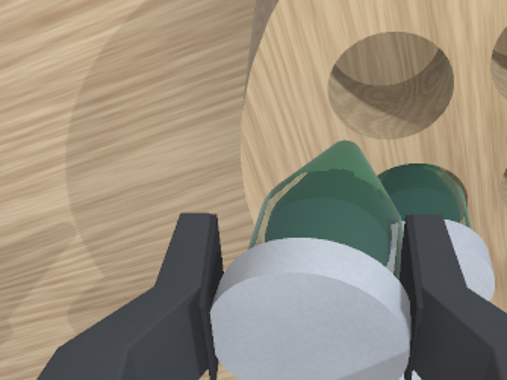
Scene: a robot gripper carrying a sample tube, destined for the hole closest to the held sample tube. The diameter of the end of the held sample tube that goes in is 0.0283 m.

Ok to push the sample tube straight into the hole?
Not yet. Tilt the sample tube's tail end 8.2° right and 3.4° farther from the camera, pivoting on its tip. Shift the sample tube 11 mm right and 2 mm closer to the camera. Then guide it straight in.

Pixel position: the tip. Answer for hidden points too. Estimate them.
[346, 153]

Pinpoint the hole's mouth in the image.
[390, 88]

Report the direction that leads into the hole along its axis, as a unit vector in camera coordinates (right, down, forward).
[0.00, -0.70, 0.71]

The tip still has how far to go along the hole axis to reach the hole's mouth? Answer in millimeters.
21 mm

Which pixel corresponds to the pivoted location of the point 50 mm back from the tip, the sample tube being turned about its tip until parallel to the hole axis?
[354, 334]

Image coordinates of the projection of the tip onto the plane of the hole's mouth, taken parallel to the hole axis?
[343, 99]

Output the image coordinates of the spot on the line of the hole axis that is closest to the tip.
[397, 143]
